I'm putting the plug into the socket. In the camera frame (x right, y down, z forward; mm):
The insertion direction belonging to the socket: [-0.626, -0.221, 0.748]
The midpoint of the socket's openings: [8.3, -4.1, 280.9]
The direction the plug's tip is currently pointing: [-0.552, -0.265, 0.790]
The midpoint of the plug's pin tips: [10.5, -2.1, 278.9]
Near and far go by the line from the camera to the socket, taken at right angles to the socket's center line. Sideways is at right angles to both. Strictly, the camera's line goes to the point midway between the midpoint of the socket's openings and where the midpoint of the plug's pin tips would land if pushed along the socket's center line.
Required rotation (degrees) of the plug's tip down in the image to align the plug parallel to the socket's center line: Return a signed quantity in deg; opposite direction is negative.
+3.6
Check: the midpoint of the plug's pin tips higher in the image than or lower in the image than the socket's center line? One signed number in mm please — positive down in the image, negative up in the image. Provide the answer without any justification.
+1.1
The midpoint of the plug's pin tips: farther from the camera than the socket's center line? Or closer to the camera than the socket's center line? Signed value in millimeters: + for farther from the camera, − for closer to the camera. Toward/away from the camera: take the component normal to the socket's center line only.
+0.7
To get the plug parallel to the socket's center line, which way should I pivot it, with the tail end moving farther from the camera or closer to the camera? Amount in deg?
farther, 4.1°
